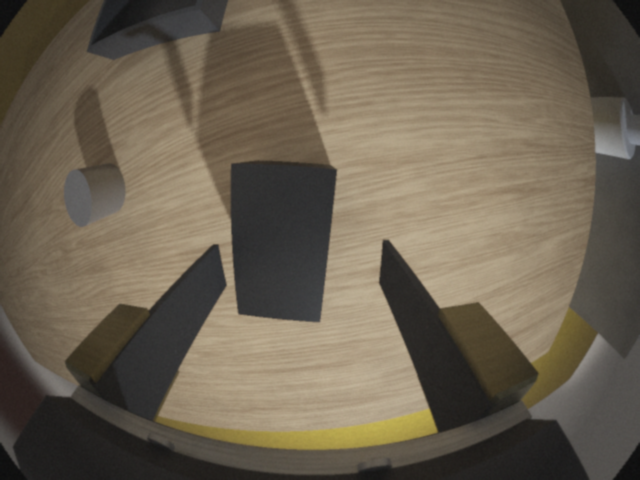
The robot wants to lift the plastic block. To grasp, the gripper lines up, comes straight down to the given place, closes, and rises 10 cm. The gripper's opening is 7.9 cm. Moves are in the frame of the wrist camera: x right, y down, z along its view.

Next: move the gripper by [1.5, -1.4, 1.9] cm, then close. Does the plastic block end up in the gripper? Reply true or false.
false
